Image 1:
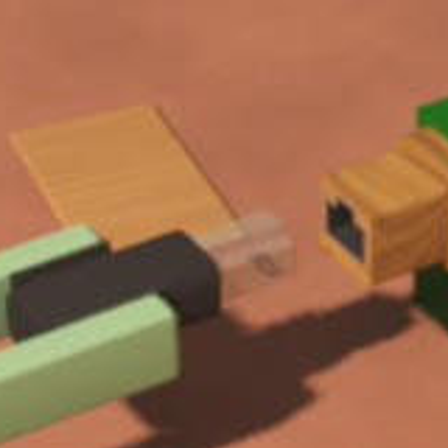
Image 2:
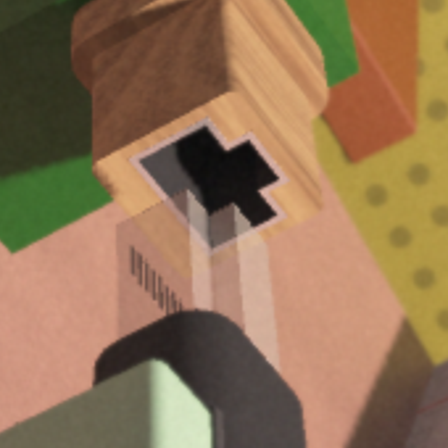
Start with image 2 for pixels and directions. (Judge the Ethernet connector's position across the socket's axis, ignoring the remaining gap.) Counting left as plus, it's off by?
1.8 mm

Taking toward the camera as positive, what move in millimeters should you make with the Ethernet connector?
-2.8 mm
